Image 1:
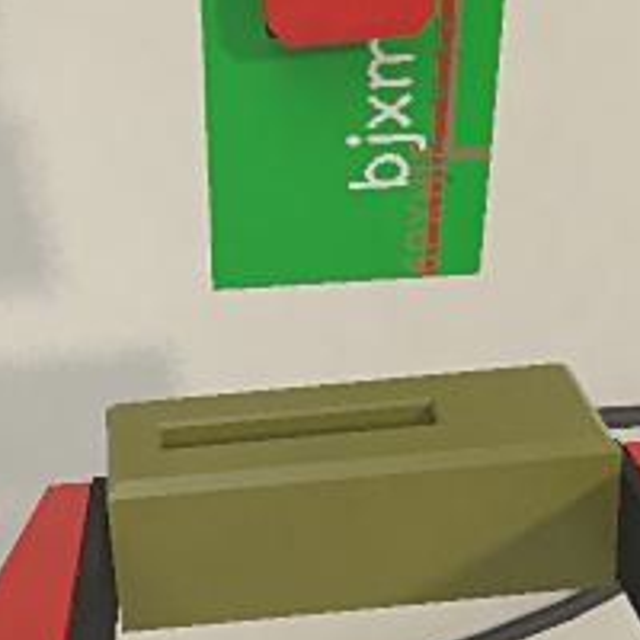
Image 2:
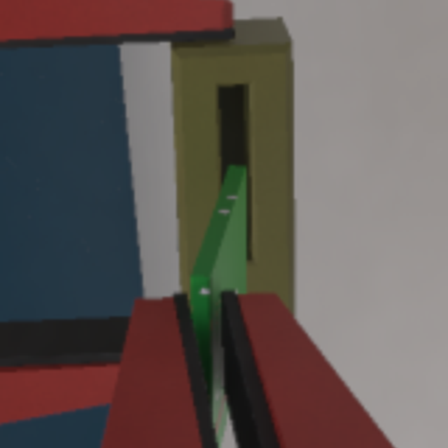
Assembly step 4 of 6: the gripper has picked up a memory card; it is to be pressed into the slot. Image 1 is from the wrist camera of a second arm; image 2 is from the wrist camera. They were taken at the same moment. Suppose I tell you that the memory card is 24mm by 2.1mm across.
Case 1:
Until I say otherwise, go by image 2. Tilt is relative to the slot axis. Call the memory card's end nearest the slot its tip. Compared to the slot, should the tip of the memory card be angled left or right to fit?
Left.

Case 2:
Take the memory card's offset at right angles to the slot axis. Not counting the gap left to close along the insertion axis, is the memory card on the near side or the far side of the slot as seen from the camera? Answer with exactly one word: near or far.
far

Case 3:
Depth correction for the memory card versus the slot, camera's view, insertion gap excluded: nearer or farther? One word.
nearer

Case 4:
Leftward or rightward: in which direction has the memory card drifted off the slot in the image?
Leftward

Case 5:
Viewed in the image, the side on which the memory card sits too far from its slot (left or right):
Left

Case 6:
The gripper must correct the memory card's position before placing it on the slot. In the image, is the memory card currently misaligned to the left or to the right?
To the left
